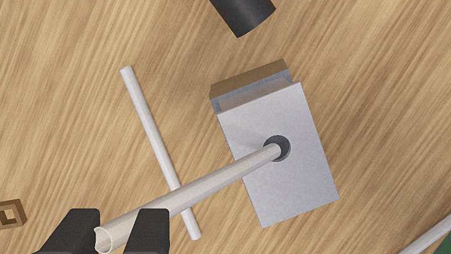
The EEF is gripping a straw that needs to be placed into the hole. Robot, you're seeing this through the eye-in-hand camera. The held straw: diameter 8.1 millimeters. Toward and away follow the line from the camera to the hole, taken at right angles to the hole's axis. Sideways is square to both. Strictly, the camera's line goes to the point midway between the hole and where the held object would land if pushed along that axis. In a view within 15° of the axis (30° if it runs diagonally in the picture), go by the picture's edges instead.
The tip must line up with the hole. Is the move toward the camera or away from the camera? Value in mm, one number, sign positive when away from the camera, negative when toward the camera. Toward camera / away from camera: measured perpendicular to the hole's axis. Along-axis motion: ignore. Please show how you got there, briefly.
Tip at (273, 150), hole at (276, 148)
Gap along the axis ≈ 3.7 mm
Pushed straight in, it lands at (272, 148)
Its miss has a component of 2.6 px toward the camera
Scale that way ≈ 1.75 px/mm
Offset = 2.6 / 1.75 = 1.5 mm
Answer: +1.5
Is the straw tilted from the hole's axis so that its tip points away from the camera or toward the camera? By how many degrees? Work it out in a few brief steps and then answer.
Tip at (273, 150)
50 mm back along its center line: (230, 173)
If it were straight, that would be at (297, 191)
The difference has a component of 40.3 px toward the camera
At about 2.15 px/mm, that's 40.3 / 2.15 = 18.7 mm
Its tail end leans asin(18.7 / 50) = 22° that way, so its tip points away from the camera
Answer: 22° away
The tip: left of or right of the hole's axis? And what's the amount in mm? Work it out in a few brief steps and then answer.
Tip at (273, 150), hole at (276, 148)
Gap along the axis ≈ 3.7 mm
Pushed straight in, it lands at (272, 148)
Its miss has a component of 3.7 px left
Scale that way ≈ 1.9 px/mm
Offset = 3.7 / 1.9 = 1.9 mm
Answer: 1.9 mm left
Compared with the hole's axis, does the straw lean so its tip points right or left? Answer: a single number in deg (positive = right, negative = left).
+24
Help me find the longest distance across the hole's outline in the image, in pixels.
29
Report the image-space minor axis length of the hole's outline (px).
26
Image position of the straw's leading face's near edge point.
(270, 143)
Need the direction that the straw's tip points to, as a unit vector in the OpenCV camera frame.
[0.49, -0.14, 0.86]
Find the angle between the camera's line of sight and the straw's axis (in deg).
25
